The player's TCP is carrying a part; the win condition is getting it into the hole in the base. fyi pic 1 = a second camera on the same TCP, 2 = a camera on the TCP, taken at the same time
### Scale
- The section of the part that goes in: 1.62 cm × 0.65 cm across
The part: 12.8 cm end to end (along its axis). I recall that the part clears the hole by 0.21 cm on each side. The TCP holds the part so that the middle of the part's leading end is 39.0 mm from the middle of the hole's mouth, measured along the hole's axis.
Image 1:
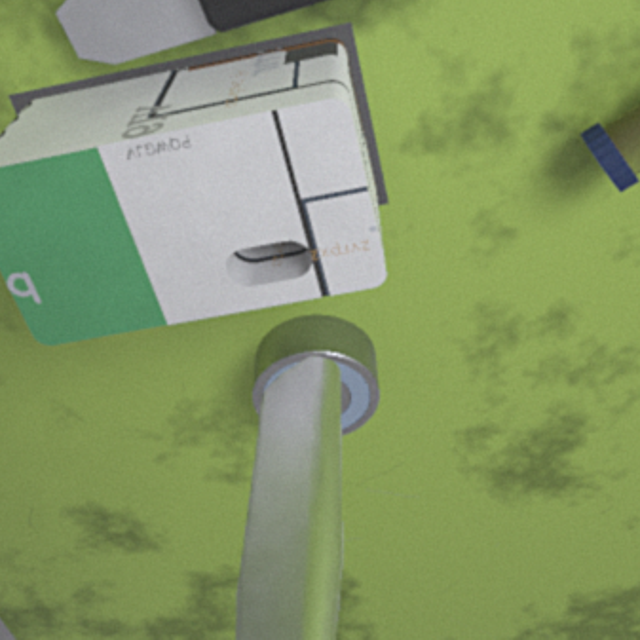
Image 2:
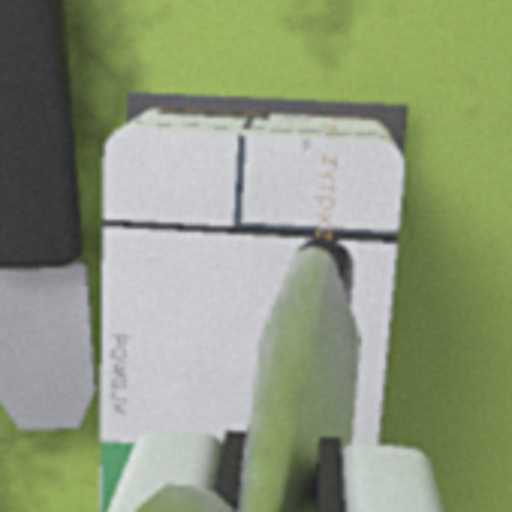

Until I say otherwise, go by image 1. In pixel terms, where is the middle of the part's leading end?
[302, 371]
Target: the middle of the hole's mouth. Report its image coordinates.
[269, 263]
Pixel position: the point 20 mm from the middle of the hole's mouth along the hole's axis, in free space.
[262, 317]
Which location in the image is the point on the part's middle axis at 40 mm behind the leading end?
[290, 556]
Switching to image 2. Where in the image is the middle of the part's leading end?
[325, 299]
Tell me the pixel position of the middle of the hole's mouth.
[320, 298]
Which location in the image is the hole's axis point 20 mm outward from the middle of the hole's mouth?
[321, 327]
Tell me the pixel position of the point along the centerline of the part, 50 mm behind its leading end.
[300, 415]
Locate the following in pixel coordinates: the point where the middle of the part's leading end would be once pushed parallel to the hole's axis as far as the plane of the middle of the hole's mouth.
[323, 245]
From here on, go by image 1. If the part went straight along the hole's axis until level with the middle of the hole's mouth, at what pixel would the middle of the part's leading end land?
[306, 256]
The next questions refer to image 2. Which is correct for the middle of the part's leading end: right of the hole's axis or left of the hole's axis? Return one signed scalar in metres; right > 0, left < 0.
+0.0002
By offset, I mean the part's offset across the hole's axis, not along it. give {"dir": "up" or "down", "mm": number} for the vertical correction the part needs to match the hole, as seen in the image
{"dir": "down", "mm": 9.0}
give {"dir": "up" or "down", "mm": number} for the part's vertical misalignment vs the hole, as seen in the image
{"dir": "up", "mm": 9.0}
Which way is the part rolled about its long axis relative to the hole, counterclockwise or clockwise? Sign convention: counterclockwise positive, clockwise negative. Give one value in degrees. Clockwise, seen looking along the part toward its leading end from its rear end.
+24
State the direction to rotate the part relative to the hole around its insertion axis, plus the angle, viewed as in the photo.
clockwise, 24°
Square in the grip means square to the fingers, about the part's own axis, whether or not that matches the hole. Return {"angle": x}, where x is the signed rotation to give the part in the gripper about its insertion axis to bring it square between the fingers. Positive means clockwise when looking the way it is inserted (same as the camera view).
{"angle": 24}
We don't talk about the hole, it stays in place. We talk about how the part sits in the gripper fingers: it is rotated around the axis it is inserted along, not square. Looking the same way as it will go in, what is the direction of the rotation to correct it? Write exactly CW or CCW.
CW
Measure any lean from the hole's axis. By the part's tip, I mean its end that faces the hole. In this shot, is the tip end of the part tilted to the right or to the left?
It's tilted to the right.
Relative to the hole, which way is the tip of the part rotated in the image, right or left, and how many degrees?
Right, 3 degrees
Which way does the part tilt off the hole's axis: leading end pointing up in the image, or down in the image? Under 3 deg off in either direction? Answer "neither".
neither
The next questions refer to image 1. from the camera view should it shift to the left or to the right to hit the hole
to the left
